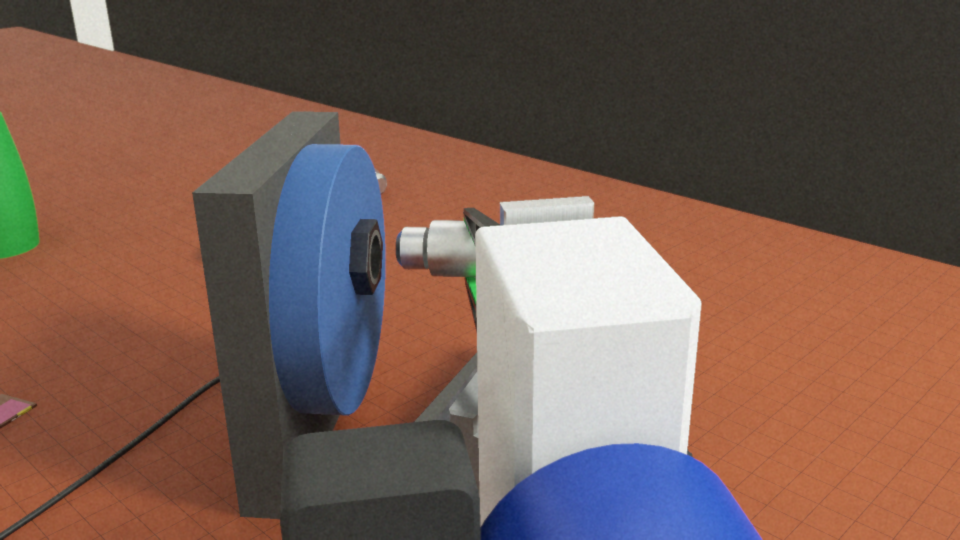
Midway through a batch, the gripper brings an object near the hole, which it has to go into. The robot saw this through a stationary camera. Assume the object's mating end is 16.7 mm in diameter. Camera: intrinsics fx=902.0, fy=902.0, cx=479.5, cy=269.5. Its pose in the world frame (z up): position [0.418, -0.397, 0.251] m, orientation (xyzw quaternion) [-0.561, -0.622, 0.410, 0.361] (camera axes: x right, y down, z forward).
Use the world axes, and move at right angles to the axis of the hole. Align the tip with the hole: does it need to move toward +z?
no
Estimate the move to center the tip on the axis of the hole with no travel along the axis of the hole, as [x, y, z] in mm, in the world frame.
[4.3, 0.0, -2.3]
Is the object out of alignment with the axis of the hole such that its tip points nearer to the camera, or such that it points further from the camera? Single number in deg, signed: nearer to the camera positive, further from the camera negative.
-3.9
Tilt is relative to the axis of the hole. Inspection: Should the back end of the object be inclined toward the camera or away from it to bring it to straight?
The back end should be inclined 3.9° away from the camera.
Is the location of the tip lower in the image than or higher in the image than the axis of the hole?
higher
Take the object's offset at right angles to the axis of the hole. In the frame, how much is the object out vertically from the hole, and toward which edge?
3.8 mm, toward the top edge
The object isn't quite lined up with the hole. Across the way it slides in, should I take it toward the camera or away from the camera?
toward
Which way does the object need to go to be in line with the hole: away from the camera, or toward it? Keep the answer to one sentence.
It needs to go toward the camera.
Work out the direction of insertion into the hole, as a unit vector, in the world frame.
[0.00, -1.00, 0.00]
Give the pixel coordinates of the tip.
[399, 248]
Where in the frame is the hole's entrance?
[375, 257]
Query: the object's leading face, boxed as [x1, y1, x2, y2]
[395, 233, 403, 262]
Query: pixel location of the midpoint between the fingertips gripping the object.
[469, 245]
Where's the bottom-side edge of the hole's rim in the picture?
[374, 279]
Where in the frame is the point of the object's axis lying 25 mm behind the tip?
[461, 248]
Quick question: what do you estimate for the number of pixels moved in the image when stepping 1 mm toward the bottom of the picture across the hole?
2.5
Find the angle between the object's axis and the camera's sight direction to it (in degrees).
74.9°
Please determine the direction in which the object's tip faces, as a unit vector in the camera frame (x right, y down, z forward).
[-0.98, -0.01, 0.17]
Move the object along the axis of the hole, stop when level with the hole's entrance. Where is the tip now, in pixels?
[377, 247]
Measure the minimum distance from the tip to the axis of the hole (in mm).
4.9 mm
